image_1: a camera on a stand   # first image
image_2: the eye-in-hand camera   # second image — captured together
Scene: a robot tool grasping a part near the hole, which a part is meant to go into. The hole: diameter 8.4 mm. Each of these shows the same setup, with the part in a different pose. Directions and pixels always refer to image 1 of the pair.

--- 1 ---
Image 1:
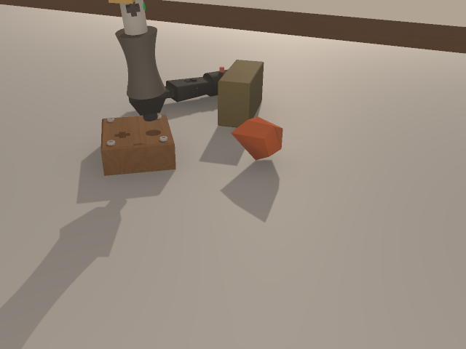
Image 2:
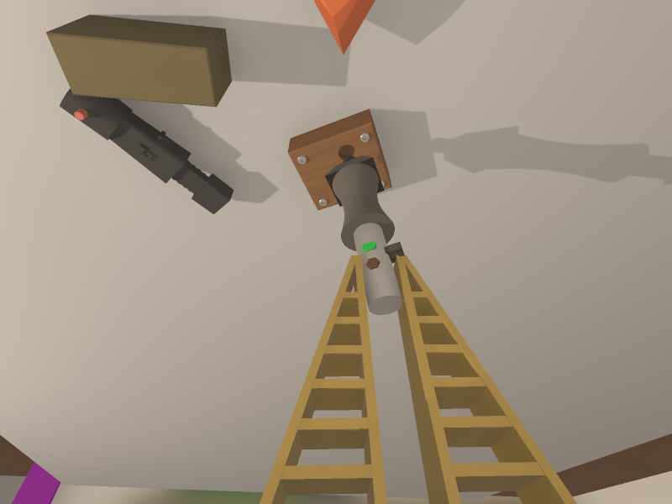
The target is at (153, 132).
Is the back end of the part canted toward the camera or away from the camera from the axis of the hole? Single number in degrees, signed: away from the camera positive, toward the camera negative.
-4

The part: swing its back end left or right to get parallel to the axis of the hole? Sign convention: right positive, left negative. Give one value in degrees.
5
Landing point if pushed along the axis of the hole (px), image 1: (151, 133)
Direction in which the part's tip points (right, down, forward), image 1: [0.05, 0.83, 0.56]

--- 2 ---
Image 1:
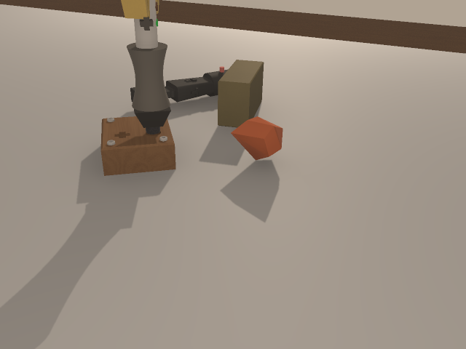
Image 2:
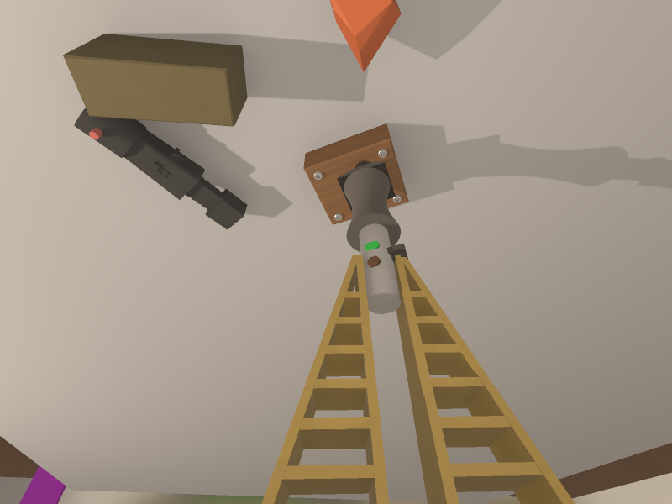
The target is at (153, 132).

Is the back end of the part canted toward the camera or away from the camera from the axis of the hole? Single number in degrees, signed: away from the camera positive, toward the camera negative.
0

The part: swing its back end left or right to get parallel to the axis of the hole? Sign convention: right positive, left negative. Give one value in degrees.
0
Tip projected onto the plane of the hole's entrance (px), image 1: (153, 132)
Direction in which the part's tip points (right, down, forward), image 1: [-0.02, 0.88, 0.48]

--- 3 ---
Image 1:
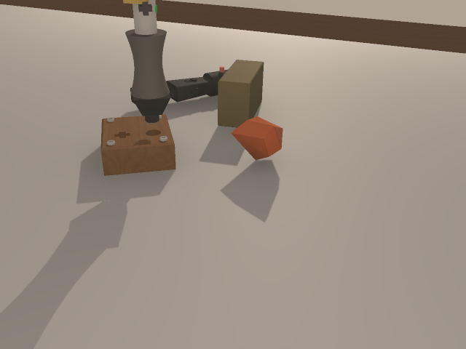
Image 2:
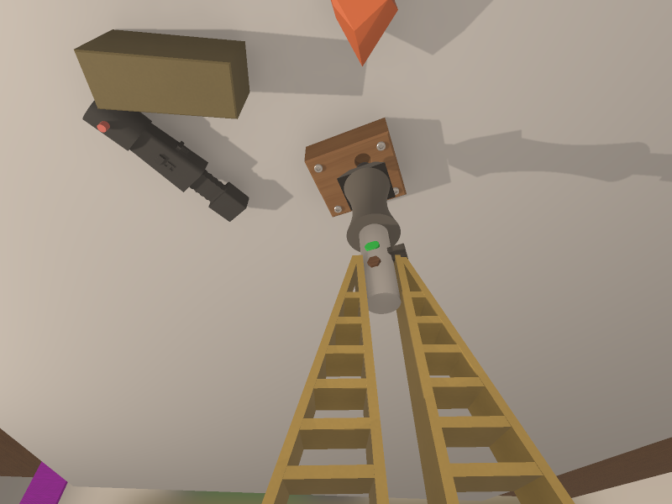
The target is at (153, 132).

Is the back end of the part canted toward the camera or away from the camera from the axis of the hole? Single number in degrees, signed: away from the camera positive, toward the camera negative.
0

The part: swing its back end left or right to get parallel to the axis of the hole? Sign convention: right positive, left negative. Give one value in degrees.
0
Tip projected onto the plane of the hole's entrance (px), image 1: (153, 132)
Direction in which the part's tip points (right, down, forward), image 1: [-0.02, 0.88, 0.48]

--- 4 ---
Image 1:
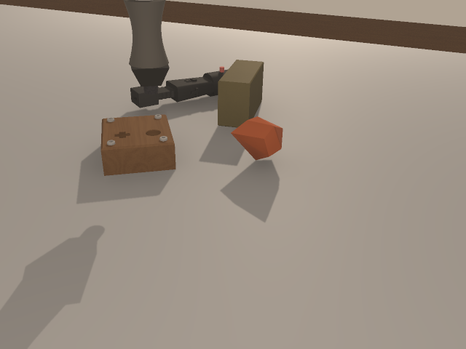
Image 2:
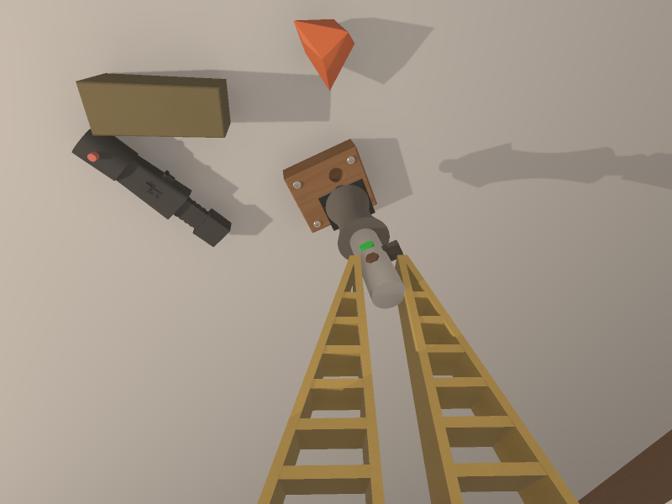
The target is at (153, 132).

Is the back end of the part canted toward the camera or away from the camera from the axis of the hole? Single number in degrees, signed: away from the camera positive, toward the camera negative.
0

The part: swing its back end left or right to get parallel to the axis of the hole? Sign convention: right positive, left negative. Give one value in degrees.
0
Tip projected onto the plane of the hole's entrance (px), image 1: (153, 131)
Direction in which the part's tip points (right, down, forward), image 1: [-0.02, 0.88, 0.48]

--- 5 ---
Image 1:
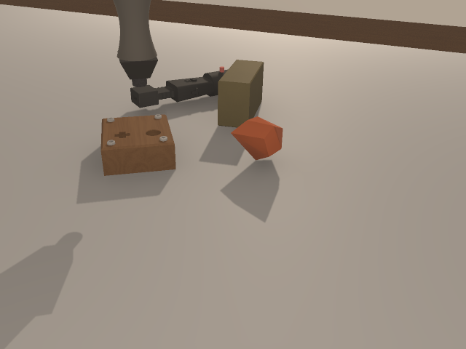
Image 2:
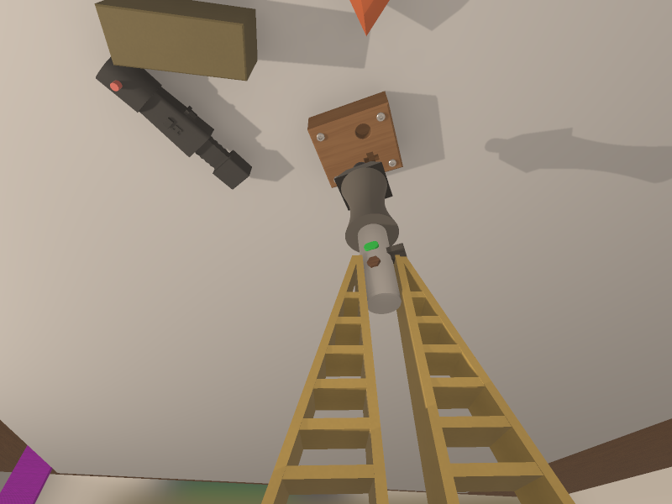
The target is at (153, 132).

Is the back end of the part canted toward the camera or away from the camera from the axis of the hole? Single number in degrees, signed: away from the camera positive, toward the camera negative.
-1

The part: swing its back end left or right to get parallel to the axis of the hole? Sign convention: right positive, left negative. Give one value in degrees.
1
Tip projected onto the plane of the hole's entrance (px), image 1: (143, 130)
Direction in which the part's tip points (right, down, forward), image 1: [-0.01, 0.87, 0.50]

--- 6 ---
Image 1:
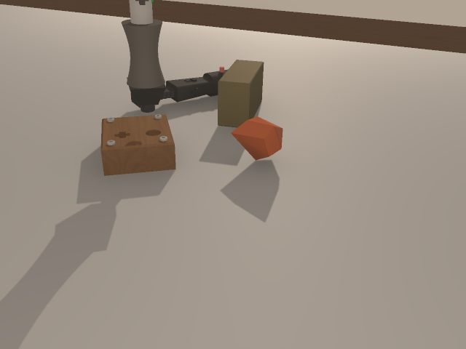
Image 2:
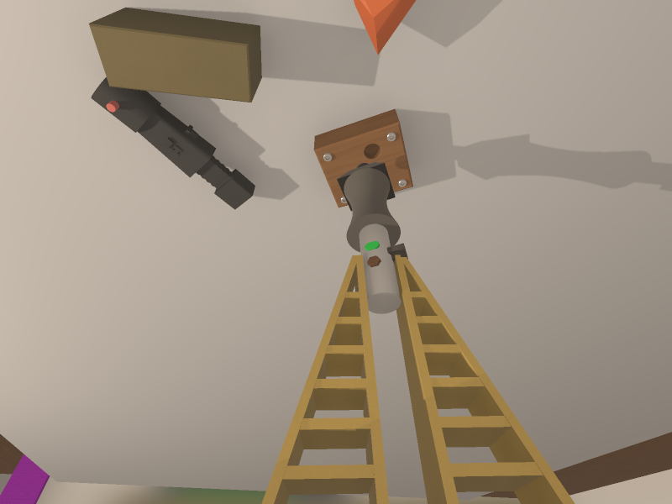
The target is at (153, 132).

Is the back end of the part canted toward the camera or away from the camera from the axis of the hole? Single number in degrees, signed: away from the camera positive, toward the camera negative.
0

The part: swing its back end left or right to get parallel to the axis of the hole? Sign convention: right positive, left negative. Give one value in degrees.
0
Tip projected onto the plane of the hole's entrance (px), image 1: (149, 128)
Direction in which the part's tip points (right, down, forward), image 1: [-0.02, 0.88, 0.48]
